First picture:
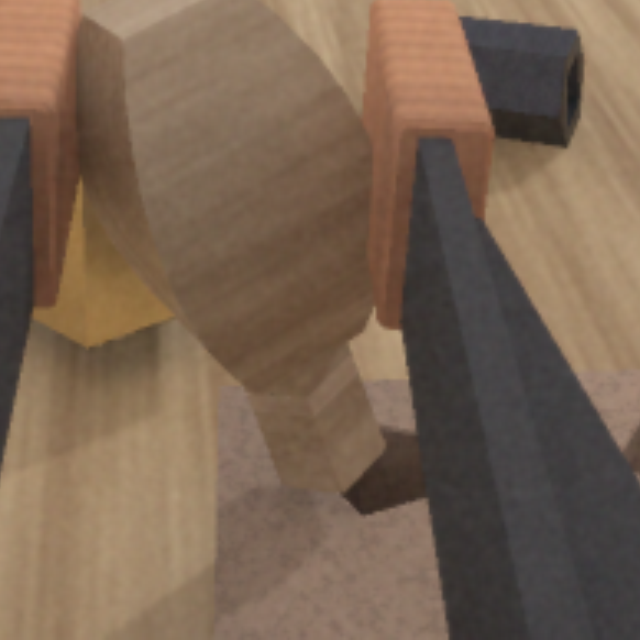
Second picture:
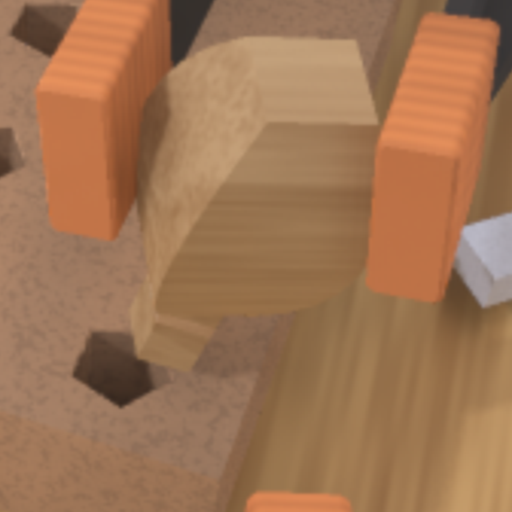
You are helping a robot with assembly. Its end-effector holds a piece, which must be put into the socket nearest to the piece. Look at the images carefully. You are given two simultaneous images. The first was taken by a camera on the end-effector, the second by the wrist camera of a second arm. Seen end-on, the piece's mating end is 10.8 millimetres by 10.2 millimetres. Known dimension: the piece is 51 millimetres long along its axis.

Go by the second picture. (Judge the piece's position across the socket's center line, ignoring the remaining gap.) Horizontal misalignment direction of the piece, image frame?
right
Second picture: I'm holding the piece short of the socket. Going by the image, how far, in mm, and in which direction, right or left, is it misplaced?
5.1 mm, right
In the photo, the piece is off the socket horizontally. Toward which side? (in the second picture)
The right side
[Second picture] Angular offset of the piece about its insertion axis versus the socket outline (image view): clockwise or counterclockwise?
counterclockwise
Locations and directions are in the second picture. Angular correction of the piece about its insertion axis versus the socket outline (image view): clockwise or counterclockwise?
clockwise
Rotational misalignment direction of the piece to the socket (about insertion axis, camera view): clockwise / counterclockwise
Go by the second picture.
counterclockwise
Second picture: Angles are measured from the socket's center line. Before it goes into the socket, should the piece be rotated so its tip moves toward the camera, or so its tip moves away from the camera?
It should be rotated so its tip moves toward the camera.
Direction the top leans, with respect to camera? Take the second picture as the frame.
Toward the camera.
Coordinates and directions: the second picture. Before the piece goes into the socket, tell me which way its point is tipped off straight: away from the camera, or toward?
Away
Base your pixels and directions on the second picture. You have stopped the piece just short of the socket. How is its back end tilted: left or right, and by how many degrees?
Right, 12.1°
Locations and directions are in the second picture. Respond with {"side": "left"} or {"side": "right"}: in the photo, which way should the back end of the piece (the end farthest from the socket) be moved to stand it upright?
{"side": "left"}
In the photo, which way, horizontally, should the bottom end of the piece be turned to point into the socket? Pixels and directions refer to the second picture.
Right
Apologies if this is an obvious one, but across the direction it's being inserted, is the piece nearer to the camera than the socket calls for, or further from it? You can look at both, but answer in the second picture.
further
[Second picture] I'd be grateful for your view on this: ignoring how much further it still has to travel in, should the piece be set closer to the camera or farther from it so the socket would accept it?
closer
